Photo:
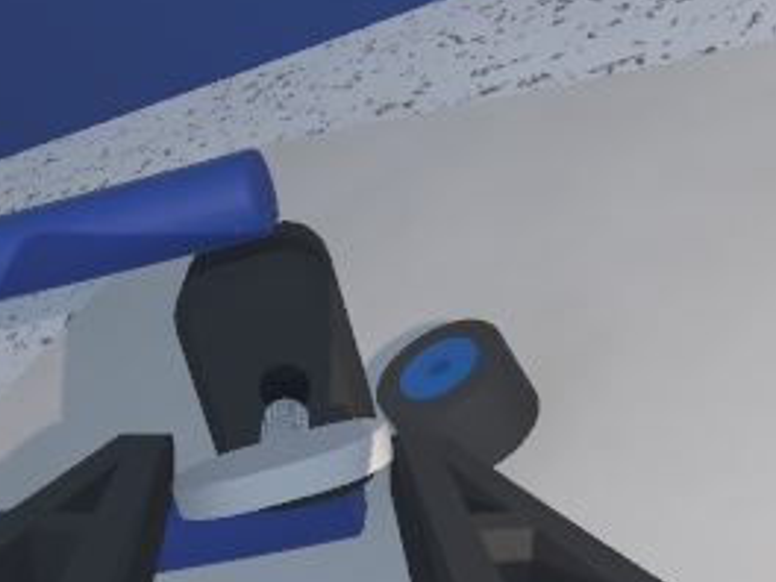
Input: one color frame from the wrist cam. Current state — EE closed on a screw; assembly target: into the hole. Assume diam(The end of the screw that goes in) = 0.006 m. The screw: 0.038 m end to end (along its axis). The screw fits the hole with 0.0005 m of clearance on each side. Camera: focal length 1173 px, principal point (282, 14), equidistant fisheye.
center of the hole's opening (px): (285, 388)
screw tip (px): (286, 419)
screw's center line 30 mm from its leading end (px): (282, 468)
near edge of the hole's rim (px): (284, 364)
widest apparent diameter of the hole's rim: 51 px
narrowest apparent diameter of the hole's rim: 48 px
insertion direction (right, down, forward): [0.00, 0.00, 1.00]
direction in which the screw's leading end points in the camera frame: [0.02, 0.17, 0.99]
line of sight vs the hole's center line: 18.3°
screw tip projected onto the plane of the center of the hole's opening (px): (286, 401)
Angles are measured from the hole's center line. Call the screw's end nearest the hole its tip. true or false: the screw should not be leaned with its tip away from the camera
true
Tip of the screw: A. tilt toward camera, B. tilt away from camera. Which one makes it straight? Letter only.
A
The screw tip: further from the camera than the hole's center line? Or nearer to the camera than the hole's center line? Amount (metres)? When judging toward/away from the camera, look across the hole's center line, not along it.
further, 0.002 m
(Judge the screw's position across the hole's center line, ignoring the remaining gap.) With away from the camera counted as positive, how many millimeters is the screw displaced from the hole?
2 mm
